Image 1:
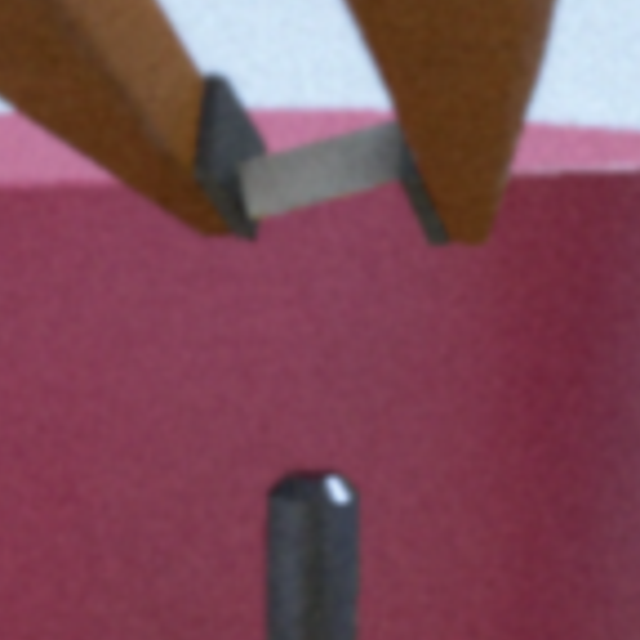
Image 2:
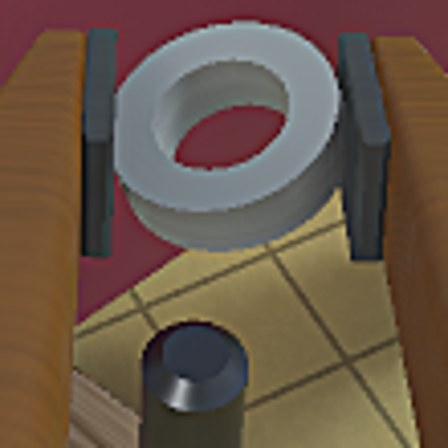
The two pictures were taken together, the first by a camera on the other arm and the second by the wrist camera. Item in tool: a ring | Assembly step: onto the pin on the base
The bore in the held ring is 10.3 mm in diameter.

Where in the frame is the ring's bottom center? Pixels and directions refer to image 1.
(339, 194)
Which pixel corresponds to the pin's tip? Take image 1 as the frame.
(313, 474)
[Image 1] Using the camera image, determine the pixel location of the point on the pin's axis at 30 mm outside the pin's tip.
(317, 165)
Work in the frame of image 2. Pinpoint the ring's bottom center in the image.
(237, 158)
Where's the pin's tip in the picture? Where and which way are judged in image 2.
(195, 353)
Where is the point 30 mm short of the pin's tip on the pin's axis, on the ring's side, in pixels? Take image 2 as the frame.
(209, 131)
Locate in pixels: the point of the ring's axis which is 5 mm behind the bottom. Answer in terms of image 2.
(222, 117)
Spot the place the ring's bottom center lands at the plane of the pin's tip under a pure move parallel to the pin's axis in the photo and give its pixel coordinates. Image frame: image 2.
(222, 357)
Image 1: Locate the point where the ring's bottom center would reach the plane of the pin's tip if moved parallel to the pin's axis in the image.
(335, 476)
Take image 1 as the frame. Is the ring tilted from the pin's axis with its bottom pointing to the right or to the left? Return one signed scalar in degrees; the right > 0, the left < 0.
16
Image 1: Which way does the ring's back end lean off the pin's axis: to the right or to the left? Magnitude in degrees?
left, 16 degrees
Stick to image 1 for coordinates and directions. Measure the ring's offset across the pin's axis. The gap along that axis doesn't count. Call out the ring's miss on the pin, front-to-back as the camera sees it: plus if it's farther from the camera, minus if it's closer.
-1 mm
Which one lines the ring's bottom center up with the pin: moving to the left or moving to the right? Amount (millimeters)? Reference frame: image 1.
left, 2 mm
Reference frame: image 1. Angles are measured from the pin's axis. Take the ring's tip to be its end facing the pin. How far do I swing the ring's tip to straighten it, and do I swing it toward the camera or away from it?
3°, away from the camera
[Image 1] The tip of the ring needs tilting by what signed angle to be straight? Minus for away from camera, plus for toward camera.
-3°
